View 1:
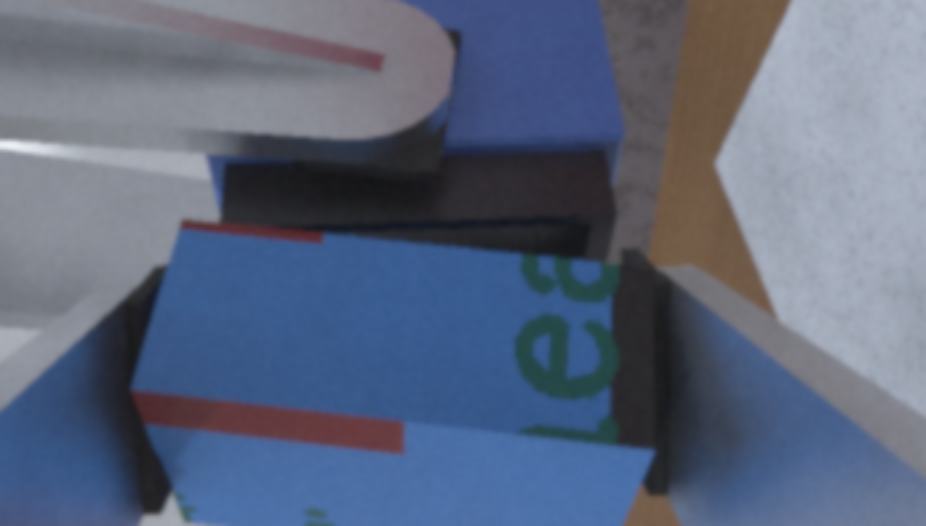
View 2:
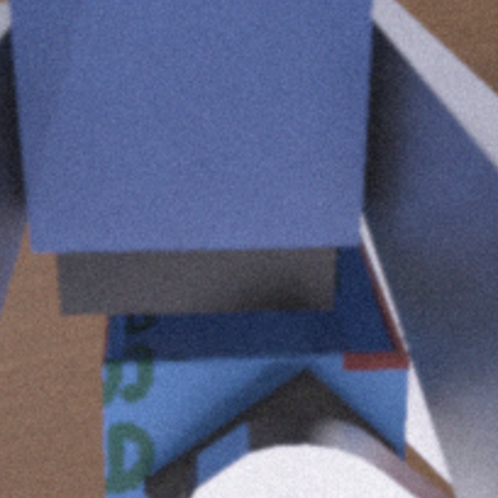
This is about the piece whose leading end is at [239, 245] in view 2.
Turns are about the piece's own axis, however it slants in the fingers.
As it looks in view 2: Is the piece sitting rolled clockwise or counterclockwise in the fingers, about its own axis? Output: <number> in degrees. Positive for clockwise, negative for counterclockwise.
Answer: -1
